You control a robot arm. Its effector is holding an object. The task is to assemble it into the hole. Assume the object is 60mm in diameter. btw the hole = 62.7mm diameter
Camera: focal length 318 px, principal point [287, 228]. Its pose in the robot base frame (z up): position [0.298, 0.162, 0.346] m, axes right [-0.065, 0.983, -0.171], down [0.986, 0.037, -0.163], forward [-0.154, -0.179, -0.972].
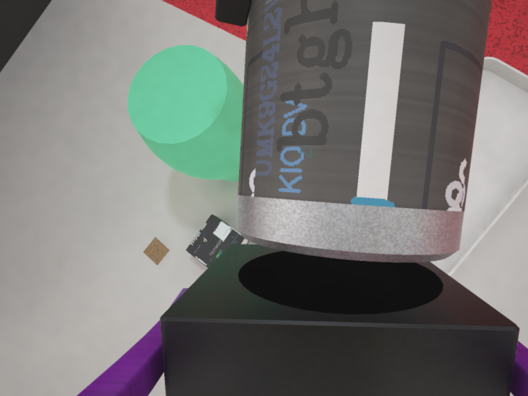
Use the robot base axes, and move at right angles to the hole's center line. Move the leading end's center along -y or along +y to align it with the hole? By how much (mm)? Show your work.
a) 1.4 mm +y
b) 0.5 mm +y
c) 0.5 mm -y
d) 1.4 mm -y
Move right ≈ -1.2 mm, along [-0.01, 1.00, -0.02]
Move to the far side ≈ 9.2 mm, along [-0.34, -0.02, -0.94]
y: -1.2 × 1.0 + 9.2 × -0.02 = -1.4 mm
So: d
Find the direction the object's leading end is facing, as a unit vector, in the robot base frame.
[0.97, -0.05, -0.25]
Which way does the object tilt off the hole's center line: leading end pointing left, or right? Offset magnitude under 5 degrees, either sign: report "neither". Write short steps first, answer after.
Leading end at [341, 240]
50 mm back along its center line: [357, 58]
If it were straight, that would be at [347, 52]
The difference has a component of 10.1 px right
At about 3.85 px/mm, that's 10.1 / 3.85 = 2.6 mm
Its rear end leans asin(2.6 / 50) = 3° that way, so its leading end points left
So: neither
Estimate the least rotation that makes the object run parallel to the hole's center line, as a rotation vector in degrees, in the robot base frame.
[1, 5, 3]
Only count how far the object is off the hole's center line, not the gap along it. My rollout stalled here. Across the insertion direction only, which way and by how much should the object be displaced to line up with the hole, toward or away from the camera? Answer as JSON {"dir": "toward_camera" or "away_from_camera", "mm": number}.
{"dir": "away_from_camera", "mm": 9.2}
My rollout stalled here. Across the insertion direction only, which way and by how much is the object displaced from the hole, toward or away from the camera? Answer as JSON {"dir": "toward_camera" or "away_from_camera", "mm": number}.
{"dir": "toward_camera", "mm": 9.2}
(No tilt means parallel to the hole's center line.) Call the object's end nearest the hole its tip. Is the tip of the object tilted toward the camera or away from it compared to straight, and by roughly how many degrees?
Toward the camera, 5°
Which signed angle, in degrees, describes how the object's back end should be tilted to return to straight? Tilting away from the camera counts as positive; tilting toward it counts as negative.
-5°
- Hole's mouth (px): [335, 271]
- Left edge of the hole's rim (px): [242, 265]
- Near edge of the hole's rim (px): [333, 313]
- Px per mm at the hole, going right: 3.1
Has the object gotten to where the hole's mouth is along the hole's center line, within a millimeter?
No
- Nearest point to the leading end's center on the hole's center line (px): [337, 234]
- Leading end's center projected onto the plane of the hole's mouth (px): [339, 281]
